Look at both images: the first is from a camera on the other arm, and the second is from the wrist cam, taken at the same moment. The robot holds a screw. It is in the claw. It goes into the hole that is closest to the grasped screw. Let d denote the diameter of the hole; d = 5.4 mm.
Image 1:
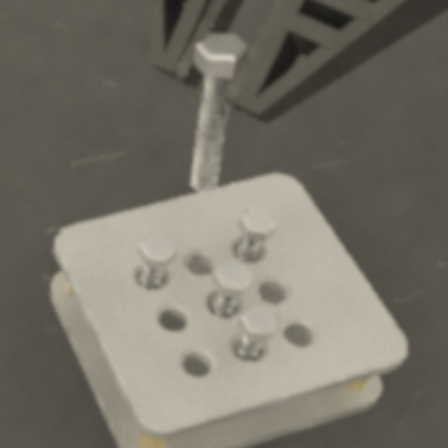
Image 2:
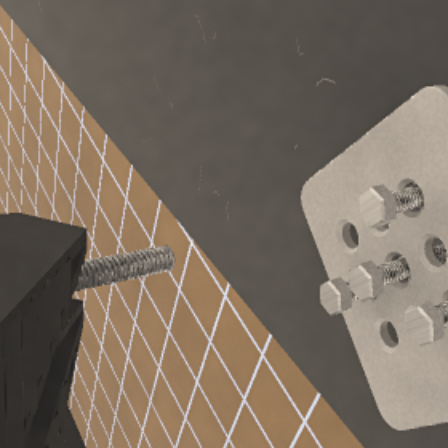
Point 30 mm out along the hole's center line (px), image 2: (233, 257)
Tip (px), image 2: (168, 258)
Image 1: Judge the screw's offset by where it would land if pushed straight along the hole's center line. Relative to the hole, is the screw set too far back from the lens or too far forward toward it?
Too far forward toward the lens, 3 mm.
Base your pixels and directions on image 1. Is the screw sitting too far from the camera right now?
No
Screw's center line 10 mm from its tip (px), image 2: (101, 271)
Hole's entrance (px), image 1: (173, 317)
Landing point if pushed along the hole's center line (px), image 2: (366, 208)
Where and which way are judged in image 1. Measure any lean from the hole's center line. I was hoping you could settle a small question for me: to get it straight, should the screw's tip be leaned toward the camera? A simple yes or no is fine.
No
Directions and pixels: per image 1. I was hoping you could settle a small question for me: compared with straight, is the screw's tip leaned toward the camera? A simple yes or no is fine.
Yes
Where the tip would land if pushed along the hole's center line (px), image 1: (164, 329)
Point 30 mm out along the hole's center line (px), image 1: (204, 211)
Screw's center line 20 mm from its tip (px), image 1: (219, 69)
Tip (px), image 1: (203, 184)
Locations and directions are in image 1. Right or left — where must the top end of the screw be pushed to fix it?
It must be pushed to the right.
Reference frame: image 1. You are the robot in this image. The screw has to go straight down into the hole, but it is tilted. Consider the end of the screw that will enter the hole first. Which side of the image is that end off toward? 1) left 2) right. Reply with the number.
2
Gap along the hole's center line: 39 mm
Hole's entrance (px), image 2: (376, 218)
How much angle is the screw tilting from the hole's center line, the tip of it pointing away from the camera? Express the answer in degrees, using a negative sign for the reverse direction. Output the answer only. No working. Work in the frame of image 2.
+9
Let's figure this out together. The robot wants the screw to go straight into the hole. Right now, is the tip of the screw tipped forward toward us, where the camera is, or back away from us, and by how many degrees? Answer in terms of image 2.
Back away from us, 9 degrees.
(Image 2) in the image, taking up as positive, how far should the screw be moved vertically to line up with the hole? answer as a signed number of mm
-2 mm
